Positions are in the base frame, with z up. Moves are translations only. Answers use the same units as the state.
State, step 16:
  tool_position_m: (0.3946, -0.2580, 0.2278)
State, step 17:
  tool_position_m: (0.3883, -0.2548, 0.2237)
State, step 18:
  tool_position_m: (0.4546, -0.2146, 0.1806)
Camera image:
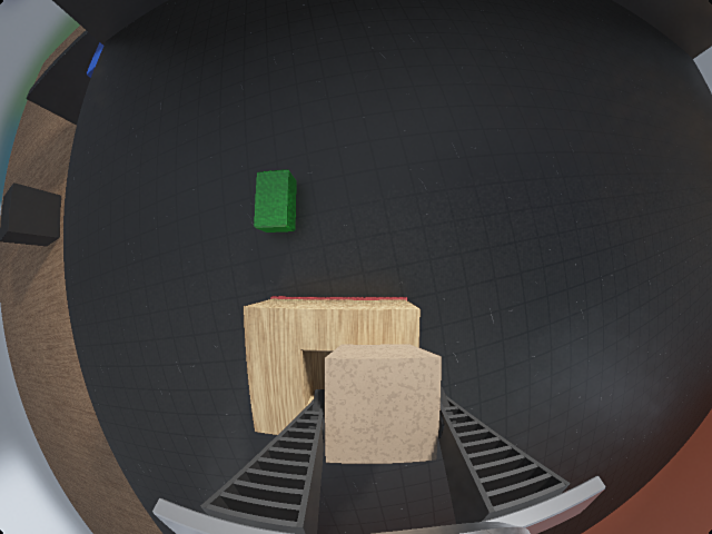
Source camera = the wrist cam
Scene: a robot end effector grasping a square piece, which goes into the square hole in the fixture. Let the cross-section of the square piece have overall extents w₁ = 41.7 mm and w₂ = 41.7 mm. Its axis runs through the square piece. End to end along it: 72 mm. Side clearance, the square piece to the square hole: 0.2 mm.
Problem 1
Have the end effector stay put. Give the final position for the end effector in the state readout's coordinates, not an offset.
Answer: (0.4546, -0.2146, 0.1806)
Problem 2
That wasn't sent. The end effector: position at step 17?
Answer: (0.3883, -0.2548, 0.2237)
